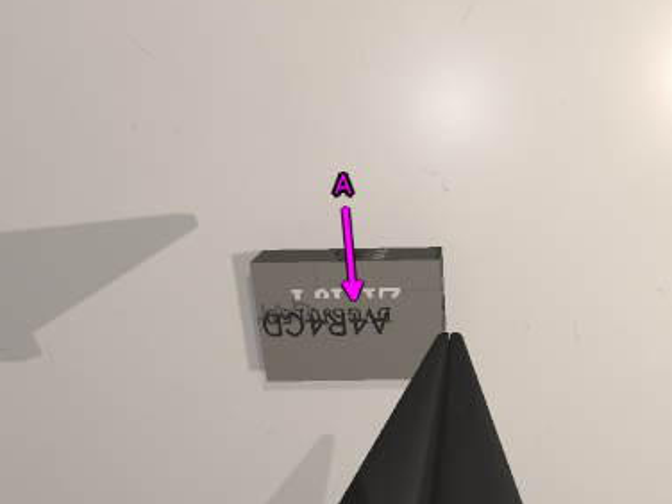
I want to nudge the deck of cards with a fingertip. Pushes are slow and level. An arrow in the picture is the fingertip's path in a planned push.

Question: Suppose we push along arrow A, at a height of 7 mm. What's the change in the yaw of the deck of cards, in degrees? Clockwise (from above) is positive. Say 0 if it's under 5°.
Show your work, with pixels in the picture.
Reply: The push goes from (345, 209) to (353, 297).
In the picture, it goes mostly down.
The center of mass is at (354, 314).
The push's line passes through the center of mass.
Pushing down, through the center of mass, slides it with almost no turn.
Answer: 0
